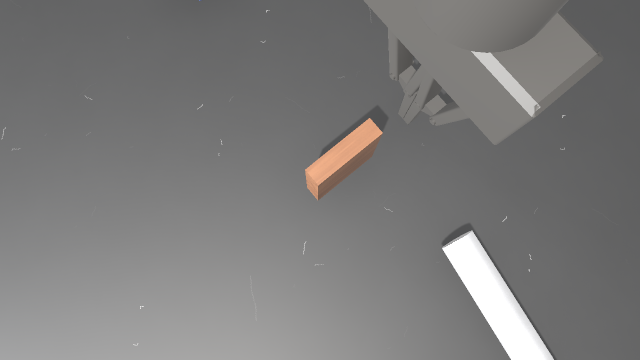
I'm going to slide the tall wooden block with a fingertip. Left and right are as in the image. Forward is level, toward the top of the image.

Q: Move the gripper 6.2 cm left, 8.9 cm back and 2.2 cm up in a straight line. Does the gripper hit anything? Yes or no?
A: Yes
